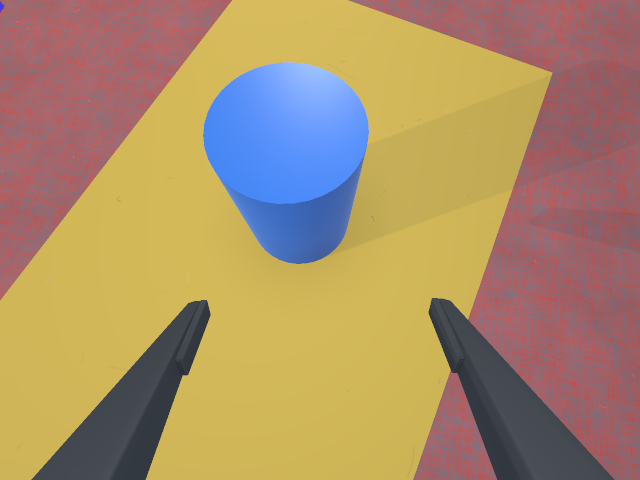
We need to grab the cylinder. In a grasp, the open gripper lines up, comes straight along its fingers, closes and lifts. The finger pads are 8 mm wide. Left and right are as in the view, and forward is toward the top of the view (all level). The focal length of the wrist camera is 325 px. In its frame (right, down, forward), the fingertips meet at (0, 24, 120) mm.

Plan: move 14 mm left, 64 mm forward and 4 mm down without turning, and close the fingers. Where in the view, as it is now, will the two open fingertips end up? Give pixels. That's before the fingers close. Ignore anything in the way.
(196, 159) and (380, 158)

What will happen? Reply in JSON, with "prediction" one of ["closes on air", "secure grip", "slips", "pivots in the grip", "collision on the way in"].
{"prediction": "secure grip"}

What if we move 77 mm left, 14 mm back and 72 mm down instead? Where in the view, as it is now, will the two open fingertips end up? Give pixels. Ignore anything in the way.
(111, 344) and (254, 343)

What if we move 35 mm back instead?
(198, 411) and (439, 409)

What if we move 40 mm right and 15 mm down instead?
(318, 310) and (515, 308)

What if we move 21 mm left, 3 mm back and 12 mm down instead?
(166, 318) and (368, 316)

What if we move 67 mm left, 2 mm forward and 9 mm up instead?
(6, 298) and (241, 296)

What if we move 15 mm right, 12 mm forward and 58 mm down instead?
(272, 295) and (420, 294)
